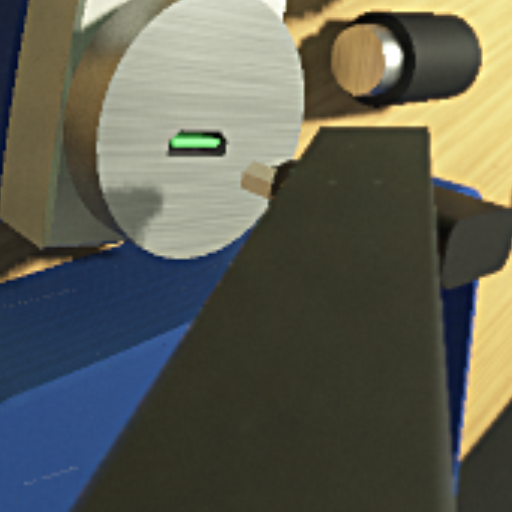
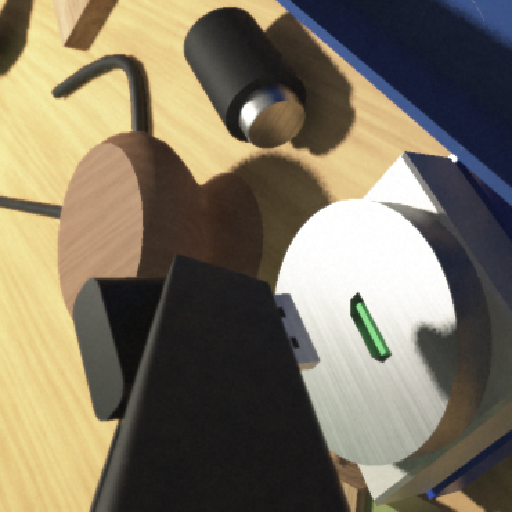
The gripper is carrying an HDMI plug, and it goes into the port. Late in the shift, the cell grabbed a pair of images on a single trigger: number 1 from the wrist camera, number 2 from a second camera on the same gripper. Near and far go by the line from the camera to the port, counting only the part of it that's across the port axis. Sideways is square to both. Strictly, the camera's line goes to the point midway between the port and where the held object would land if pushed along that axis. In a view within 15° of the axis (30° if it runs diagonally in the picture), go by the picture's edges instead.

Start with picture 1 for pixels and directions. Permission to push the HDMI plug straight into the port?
Yes. It's lined up and straight, so guide it straight in.
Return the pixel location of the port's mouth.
(198, 143)
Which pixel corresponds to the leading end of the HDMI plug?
(270, 172)
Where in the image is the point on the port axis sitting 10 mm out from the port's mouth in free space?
(236, 159)
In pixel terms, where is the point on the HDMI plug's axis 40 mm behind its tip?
(478, 245)
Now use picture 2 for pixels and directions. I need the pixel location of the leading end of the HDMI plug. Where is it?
(299, 333)
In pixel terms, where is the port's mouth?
(367, 328)
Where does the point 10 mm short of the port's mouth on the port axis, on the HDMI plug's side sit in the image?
(331, 331)
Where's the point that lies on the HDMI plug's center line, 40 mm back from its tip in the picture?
(100, 346)
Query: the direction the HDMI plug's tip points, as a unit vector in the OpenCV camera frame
[0.78, 0.14, 0.61]
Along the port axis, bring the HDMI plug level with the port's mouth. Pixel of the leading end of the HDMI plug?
(368, 328)
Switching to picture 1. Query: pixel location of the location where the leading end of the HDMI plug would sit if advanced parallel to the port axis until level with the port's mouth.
(198, 144)
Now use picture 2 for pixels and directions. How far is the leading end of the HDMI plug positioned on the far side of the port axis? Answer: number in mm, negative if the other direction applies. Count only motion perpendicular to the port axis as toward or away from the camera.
-0.1
